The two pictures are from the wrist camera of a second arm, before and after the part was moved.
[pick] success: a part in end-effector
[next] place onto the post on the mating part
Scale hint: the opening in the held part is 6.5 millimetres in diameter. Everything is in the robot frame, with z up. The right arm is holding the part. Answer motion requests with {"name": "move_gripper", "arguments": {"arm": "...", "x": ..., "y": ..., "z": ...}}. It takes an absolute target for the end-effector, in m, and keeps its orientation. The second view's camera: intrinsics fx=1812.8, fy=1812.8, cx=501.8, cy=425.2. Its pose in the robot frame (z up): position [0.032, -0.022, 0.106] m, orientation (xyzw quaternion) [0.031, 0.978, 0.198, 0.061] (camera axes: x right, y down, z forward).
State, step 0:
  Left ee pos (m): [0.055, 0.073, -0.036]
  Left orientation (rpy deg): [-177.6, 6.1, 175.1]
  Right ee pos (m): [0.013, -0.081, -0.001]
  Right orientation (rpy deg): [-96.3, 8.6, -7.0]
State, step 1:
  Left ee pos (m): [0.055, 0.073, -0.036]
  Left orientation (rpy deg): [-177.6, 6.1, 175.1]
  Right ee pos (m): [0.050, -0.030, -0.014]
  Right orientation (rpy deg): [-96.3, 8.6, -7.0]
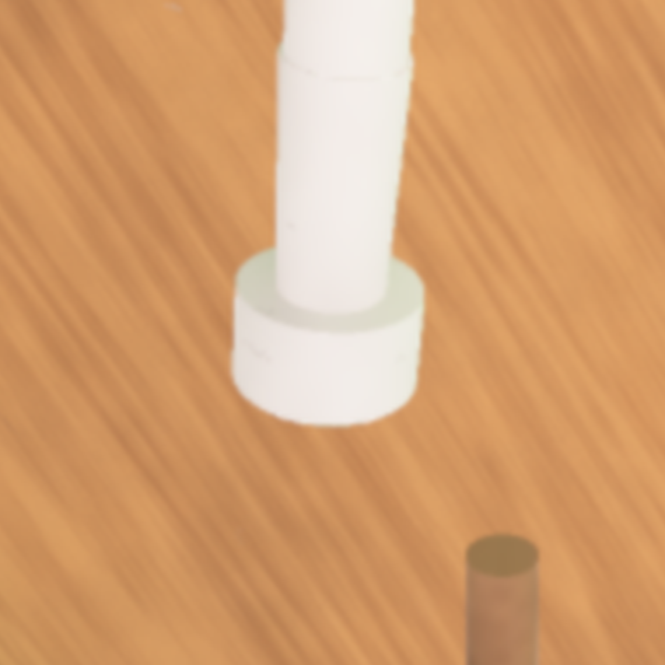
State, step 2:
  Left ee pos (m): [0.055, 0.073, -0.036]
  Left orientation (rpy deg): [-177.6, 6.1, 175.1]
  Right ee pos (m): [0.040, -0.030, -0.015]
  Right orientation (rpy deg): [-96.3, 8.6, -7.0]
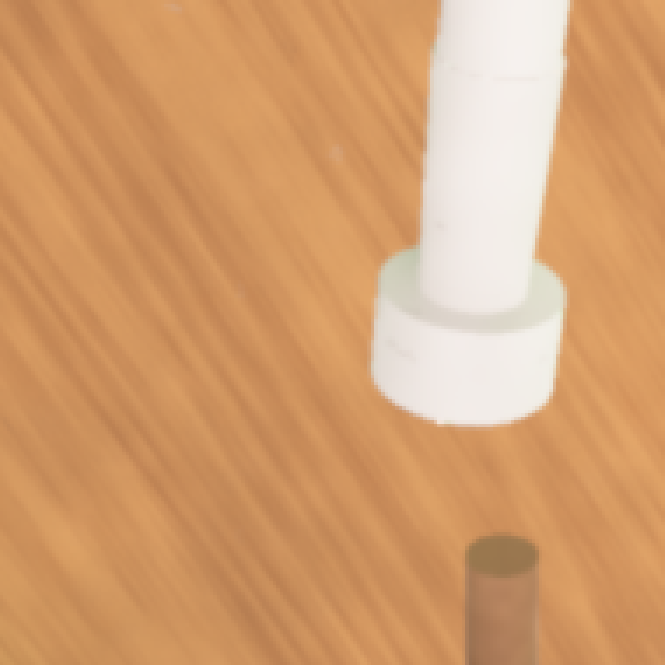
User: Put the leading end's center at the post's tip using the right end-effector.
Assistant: {"name": "move_gripper", "arguments": {"arm": "right", "x": 0.038, "y": -0.014, "z": -0.016}}
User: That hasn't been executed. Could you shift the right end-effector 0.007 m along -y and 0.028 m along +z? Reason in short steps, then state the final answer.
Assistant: Now at [0.040, -0.030, -0.015]
Move by [0.000, -0.007, 0.028]
x: 0.040 + 0.000 = 0.040
y: -0.030 - 0.007 = -0.037
z: -0.015 + 0.028 = 0.013
So: {"name": "move_gripper", "arguments": {"arm": "right", "x": 0.040, "y": -0.037, "z": 0.013}}
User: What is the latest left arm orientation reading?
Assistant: [-177.6, 6.1, 175.1]
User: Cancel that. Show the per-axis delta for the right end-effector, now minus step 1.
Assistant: [-0.010, 0.000, -0.001]
